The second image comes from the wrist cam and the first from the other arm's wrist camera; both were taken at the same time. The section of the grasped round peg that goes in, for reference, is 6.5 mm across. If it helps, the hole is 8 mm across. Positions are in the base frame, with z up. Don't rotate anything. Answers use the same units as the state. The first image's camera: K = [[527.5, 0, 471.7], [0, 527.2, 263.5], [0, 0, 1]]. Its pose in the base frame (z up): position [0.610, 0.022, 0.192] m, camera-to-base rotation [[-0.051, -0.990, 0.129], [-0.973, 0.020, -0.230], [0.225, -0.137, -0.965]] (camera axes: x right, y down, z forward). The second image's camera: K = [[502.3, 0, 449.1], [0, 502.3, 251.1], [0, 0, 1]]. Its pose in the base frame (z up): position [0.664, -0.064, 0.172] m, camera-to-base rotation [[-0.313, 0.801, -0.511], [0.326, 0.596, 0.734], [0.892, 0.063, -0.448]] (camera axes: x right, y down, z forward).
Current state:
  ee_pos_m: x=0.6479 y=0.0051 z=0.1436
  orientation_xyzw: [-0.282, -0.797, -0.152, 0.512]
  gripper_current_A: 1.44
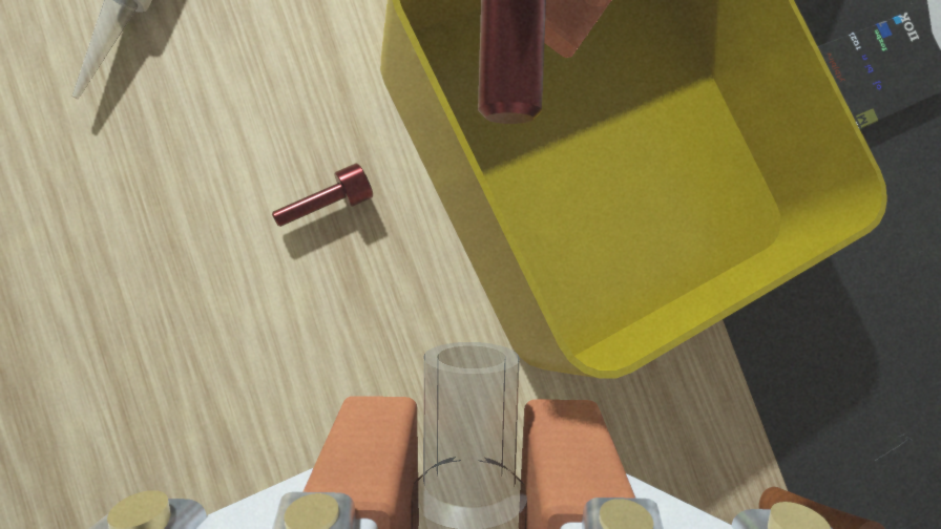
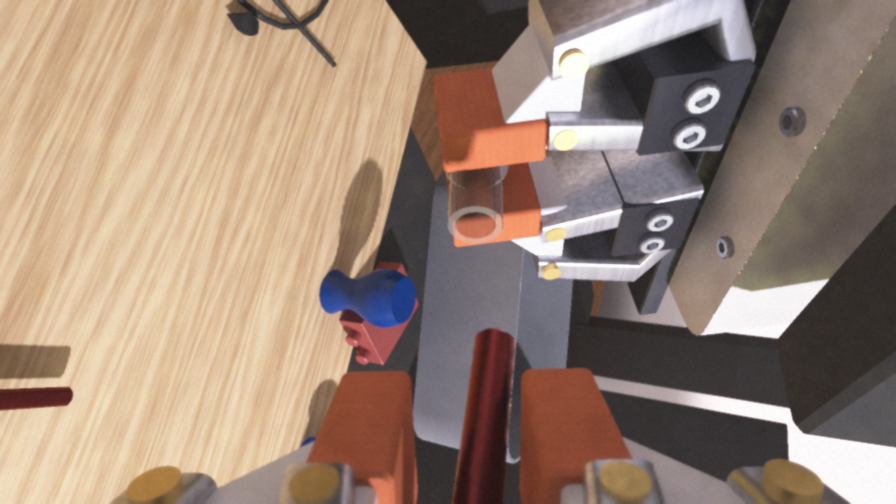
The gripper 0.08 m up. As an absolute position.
x=0.6479 y=0.0051 z=0.2236
